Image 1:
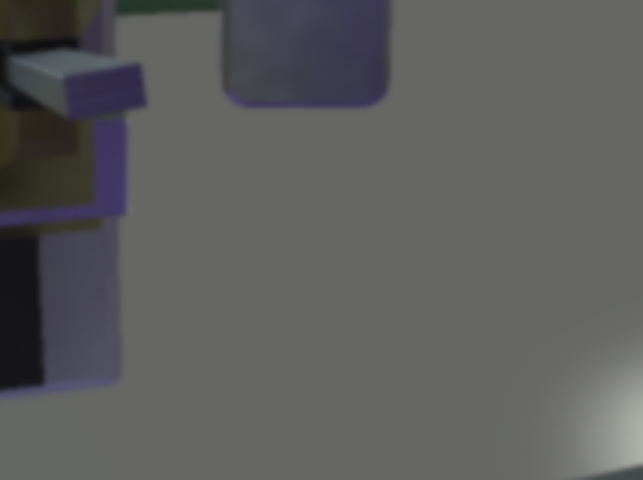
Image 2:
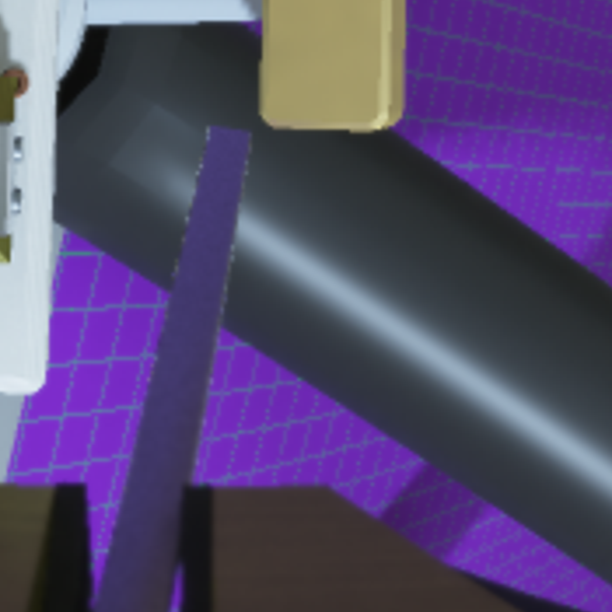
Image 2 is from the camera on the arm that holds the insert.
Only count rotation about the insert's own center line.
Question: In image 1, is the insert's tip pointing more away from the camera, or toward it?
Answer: Toward

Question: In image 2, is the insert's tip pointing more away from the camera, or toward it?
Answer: Away

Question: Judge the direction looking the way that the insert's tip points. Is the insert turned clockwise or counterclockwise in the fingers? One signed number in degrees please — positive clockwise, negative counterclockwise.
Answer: +7
